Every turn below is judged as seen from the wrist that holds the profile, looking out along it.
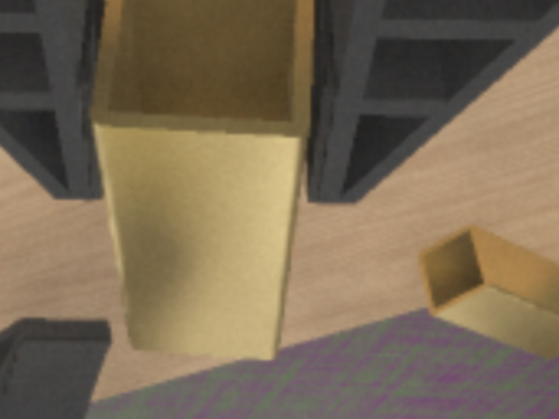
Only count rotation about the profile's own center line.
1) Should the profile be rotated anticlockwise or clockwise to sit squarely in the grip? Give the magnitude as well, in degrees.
3° anticlockwise
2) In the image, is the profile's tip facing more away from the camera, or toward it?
Away
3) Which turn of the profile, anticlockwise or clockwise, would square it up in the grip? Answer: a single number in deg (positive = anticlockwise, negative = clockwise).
3
